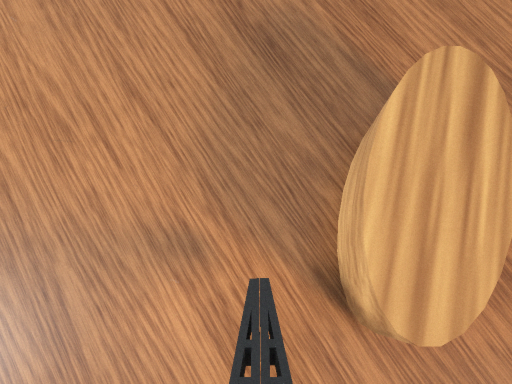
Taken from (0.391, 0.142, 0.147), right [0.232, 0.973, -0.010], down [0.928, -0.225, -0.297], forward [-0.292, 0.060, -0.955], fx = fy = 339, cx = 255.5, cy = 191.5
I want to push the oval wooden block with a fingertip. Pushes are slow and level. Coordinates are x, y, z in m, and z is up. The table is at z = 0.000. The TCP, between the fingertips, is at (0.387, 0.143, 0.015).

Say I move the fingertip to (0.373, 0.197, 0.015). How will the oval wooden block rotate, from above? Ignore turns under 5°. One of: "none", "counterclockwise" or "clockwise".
counterclockwise

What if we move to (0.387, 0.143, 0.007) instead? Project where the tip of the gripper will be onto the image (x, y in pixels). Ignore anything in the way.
(258, 287)
